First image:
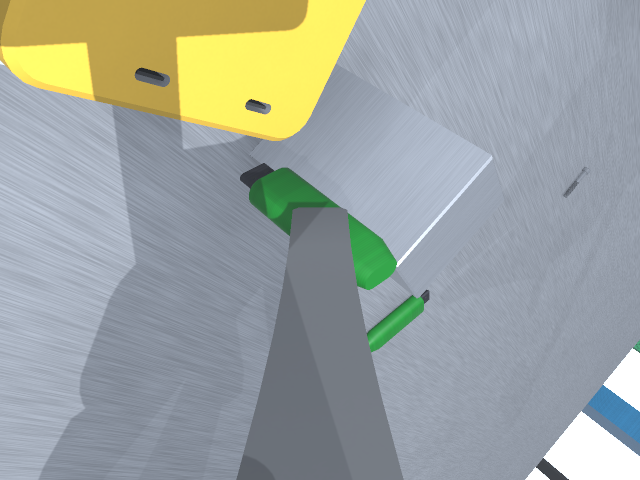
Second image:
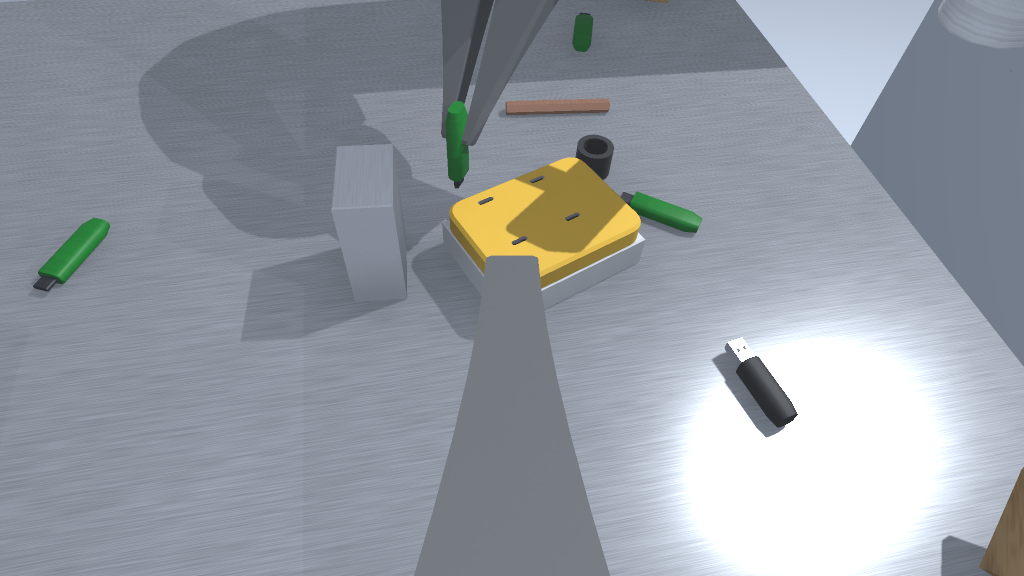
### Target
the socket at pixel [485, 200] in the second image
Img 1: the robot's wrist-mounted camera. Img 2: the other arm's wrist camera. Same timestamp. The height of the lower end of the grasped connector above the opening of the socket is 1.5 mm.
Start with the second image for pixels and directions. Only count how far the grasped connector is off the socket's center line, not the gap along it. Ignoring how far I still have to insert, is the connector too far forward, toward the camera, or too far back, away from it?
It's too far back.

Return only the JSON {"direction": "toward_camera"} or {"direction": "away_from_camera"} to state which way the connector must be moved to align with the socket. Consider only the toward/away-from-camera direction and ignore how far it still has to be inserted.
{"direction": "toward_camera"}

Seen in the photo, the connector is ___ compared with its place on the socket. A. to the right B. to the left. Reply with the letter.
B

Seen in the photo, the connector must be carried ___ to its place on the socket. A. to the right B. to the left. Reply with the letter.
A

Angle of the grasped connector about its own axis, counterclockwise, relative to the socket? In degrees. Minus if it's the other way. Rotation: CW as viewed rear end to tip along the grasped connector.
+35

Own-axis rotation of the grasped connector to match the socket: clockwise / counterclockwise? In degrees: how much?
35 deg clockwise

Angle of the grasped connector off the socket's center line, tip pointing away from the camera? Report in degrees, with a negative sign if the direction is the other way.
0

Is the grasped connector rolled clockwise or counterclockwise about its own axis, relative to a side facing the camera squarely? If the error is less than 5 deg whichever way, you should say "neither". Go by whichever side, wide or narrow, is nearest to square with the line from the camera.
clockwise

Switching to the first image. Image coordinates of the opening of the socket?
(258, 106)

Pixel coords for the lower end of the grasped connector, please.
(252, 171)

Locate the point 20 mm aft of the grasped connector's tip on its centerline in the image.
(303, 212)

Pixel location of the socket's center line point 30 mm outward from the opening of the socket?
(342, 166)

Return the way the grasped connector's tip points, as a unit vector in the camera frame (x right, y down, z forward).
[-0.65, -0.53, 0.54]

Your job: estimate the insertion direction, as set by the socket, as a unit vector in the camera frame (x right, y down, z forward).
[-0.65, -0.53, 0.54]

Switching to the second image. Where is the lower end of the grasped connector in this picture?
(459, 183)

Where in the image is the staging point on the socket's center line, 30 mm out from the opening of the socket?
(486, 153)

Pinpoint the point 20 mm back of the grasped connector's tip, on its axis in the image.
(457, 152)

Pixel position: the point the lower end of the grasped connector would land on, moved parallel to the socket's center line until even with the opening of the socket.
(459, 185)

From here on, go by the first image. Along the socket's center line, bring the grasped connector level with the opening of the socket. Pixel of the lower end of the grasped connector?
(249, 168)
